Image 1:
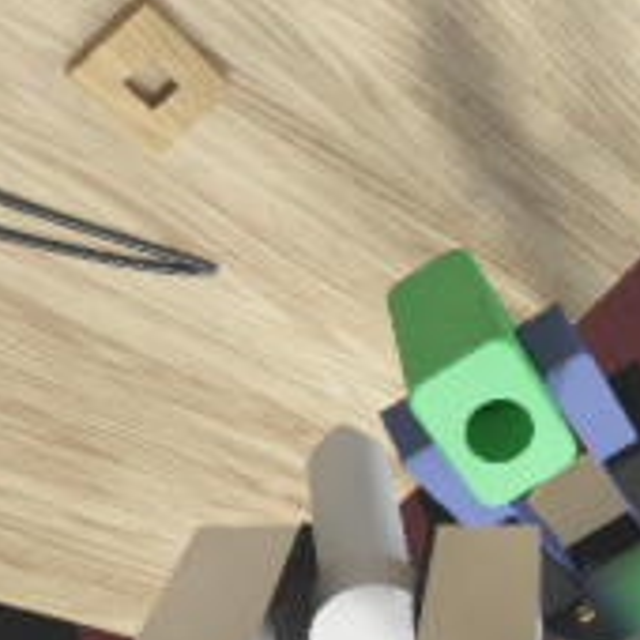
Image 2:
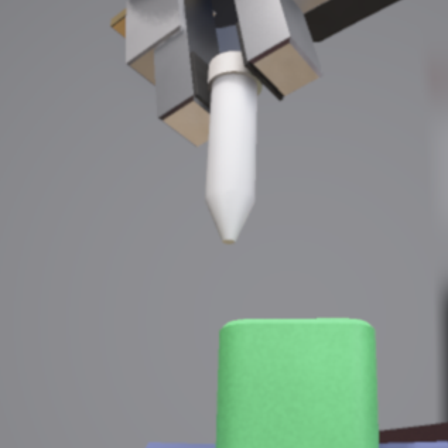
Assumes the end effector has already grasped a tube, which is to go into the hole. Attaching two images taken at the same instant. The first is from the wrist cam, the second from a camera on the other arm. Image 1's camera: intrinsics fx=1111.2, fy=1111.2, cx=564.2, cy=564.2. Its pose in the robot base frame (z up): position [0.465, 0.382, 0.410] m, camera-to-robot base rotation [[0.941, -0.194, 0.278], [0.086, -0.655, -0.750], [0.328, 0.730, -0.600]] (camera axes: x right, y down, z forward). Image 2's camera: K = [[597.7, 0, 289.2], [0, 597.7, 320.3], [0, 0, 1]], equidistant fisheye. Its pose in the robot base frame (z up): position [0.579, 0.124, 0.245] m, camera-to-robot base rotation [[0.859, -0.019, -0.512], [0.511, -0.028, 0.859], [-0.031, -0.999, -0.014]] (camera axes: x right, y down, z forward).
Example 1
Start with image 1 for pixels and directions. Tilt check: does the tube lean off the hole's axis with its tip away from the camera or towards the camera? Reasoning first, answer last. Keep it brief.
Tip at (343, 432)
50 mm back along its center line: (367, 601)
If it were straight, that would be at (359, 587)
The difference has a component of 15.9 px away from the camera
At about 6.08 px/mm, that's 15.9 / 6.08 = 2.6 mm
Its rear end leans asin(2.6 / 50) = 3° that way, so its tip points towards the camera
Answer: towards
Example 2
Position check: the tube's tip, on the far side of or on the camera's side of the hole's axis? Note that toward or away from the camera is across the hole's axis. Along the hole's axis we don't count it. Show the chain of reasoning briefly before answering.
Image 1: tip at (343, 432), hole at (499, 431)
Image 2: tip at (228, 241), hole at (298, 345)
Let g be the gap along the axis, d the offset away from image 1's camera, and s the offset to the right in image 1
s ≈ -29.1 mm
In image 1 it looks -9.2 mm out along the axis: 0.45 g + 0.88 d + 0.12 s = -9.2
In image 2 it looks 26.8 mm out along the axis: 0.96 g + 0.25 d + 0.1 s = 26.8
Solving: g = 37.7 mm, d = -25.7 mm
Answer: camera's side
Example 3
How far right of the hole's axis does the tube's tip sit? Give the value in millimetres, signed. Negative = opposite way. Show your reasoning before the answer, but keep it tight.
Tip at (343, 432), hole at (499, 431)
Gap along the axis ≈ 37.4 mm
Pushed straight in, it lands at (336, 353)
Its miss has a component of 139.3 px left
Scale that way ≈ 4.78 px/mm
Offset = 139.3 / 4.78 = 29.1 mm
Answer: -29.1
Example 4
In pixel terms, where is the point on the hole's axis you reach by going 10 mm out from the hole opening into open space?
(506, 452)
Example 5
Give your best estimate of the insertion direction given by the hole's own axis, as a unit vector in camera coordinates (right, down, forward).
[-0.21, -0.53, 0.83]
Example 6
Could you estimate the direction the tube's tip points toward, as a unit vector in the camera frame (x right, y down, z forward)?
[-0.22, -0.57, 0.79]
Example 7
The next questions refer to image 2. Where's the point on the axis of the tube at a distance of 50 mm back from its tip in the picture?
(234, 86)
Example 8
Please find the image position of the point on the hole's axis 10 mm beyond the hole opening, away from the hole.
(298, 294)
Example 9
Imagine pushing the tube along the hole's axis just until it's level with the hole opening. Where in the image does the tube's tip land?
(223, 384)
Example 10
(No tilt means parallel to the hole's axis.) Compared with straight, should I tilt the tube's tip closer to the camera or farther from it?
Closer to the camera.
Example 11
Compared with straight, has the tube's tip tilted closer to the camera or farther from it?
Farther from the camera.
